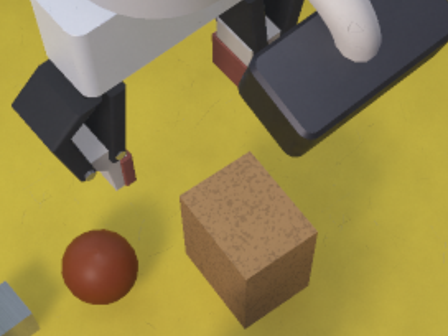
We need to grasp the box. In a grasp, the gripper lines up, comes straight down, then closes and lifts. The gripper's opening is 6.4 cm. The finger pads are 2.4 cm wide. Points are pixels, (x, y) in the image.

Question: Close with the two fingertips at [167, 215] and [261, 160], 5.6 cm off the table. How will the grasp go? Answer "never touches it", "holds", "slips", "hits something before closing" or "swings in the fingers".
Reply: holds
